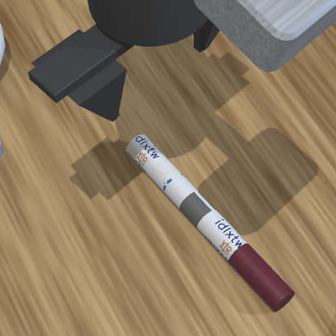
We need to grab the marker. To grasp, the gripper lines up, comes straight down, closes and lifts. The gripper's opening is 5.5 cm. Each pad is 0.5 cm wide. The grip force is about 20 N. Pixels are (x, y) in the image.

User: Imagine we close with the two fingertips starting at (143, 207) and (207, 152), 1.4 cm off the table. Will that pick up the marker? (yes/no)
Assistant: no
